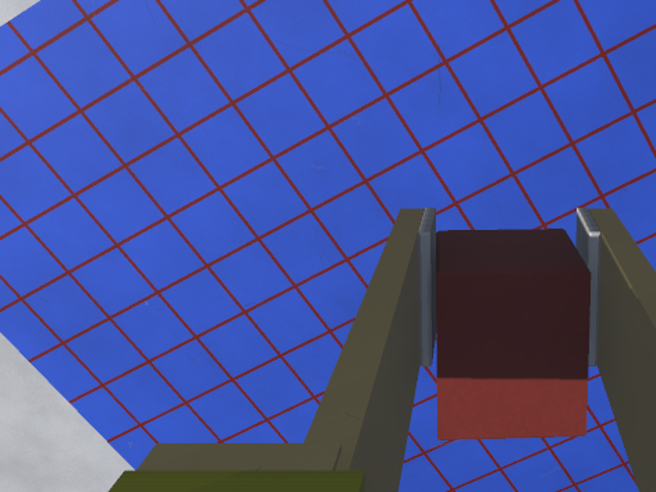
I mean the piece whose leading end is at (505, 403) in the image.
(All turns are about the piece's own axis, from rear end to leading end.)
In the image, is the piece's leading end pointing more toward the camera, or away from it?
Away
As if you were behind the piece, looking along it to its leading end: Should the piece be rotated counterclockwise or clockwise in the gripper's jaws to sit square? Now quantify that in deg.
Clockwise, 3°
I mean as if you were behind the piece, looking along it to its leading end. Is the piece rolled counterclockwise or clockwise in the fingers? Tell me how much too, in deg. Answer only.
Counterclockwise, 3°
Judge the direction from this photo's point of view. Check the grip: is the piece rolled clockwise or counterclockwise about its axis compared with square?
Counterclockwise
